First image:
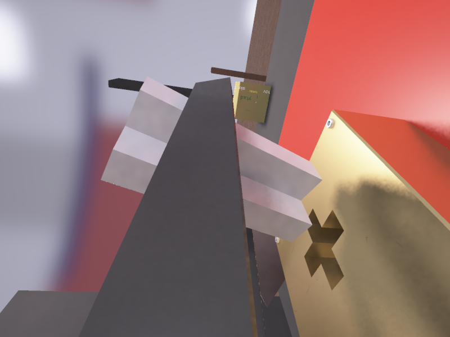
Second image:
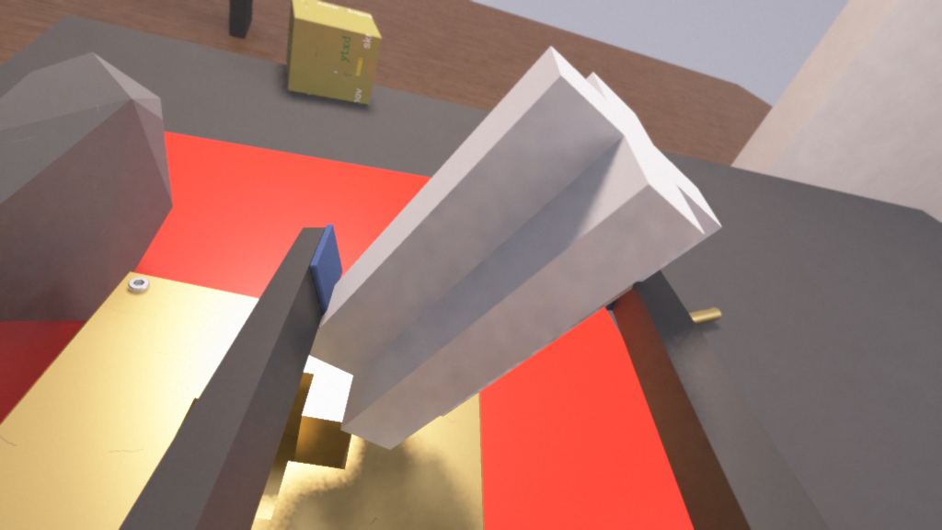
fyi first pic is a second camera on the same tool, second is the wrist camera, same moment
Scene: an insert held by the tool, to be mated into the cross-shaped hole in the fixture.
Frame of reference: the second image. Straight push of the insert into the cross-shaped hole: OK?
Not yet. Swing the insert's tail end 22 deg left and 4 deg farther from the camera, pivoting on its leading end. Shift the insert 21.2 mm left and 7.3 mm closer to the camera. Then guide it straight in.
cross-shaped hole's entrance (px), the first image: (321, 245)
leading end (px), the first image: (287, 199)
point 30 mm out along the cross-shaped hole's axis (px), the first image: (262, 241)
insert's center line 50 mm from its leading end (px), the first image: (187, 157)
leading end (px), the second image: (380, 364)
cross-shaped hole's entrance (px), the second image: (269, 433)
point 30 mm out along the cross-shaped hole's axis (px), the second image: (278, 351)
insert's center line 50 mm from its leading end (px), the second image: (533, 232)
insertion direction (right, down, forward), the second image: [-0.31, 0.75, 0.59]
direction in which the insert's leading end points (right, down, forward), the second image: [-0.64, 0.57, 0.51]
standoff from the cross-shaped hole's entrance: 21.9 mm
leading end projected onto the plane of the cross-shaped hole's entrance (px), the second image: (363, 418)
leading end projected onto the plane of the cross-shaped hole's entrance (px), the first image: (332, 203)

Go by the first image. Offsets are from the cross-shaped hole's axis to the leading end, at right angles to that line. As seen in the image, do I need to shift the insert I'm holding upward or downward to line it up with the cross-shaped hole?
downward

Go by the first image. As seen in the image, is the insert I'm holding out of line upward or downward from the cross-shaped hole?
upward
